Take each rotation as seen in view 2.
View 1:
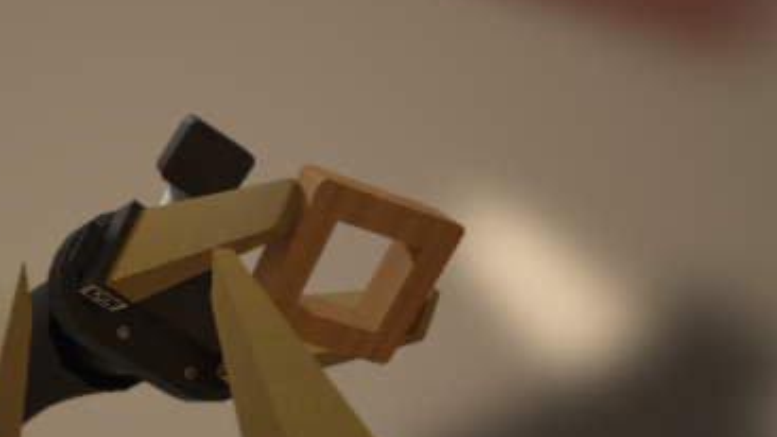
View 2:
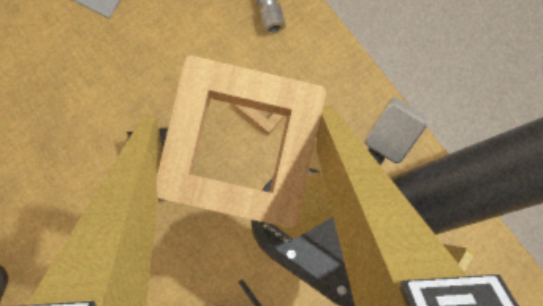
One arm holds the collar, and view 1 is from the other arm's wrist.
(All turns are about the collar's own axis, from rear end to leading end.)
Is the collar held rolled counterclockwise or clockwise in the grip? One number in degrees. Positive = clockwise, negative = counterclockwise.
+16

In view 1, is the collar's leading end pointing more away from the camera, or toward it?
toward

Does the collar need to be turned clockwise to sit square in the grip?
no

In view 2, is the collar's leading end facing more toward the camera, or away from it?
away
